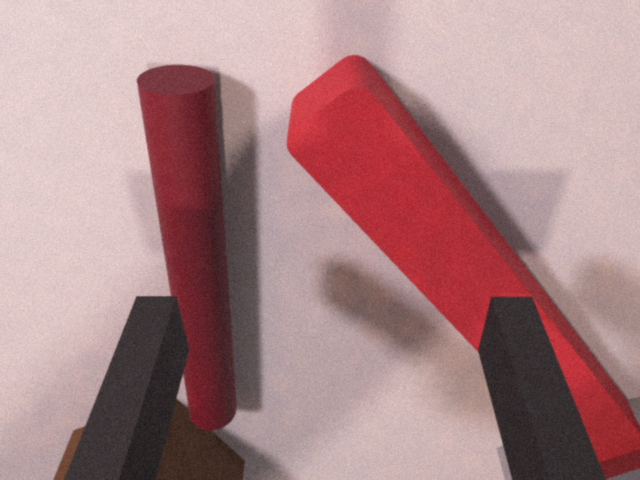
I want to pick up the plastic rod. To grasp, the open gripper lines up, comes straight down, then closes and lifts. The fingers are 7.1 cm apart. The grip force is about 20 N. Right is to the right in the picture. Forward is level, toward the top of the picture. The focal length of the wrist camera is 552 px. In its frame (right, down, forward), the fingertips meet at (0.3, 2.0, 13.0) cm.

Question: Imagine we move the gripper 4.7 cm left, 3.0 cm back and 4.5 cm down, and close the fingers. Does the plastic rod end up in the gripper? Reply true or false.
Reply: true

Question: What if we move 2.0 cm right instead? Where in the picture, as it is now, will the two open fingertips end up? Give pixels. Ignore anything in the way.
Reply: (268, 324) and (571, 325)

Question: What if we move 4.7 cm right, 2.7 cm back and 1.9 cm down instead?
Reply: (370, 339) and (615, 340)

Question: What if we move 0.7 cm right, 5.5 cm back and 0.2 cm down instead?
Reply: (236, 442) and (472, 444)

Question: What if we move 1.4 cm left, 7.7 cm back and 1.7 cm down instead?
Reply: (188, 439) and (392, 440)

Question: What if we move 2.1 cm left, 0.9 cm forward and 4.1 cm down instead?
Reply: (134, 193) and (383, 192)

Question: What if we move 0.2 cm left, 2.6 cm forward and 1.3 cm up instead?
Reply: (135, 277) and (512, 277)

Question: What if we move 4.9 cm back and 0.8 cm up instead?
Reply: (204, 464) and (457, 466)
